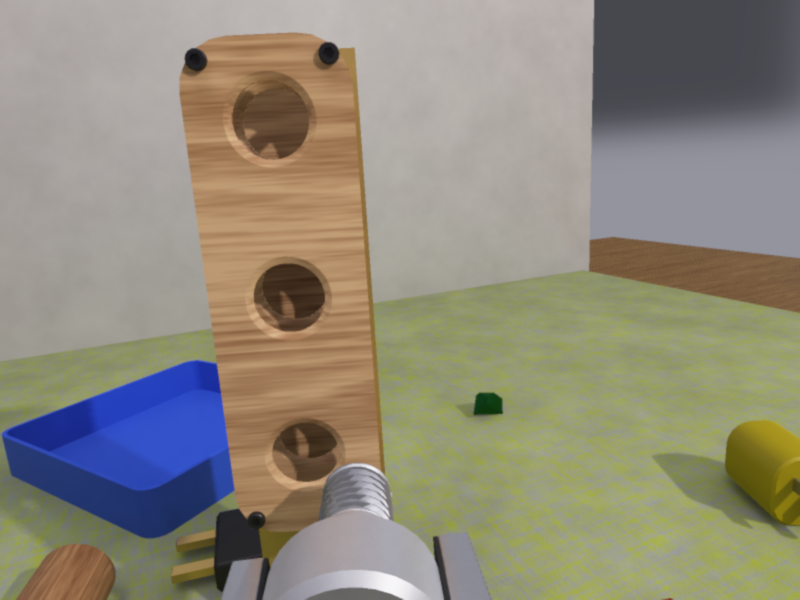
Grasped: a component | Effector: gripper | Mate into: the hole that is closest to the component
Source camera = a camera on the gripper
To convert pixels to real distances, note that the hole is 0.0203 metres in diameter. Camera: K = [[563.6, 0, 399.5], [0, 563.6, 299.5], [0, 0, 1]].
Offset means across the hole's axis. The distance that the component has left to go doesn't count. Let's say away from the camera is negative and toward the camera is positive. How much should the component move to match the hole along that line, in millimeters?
+4.0 mm
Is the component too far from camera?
Yes
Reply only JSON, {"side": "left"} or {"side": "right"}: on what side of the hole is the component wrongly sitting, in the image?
{"side": "right"}
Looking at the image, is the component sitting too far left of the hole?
No
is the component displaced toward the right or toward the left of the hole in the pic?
toward the right
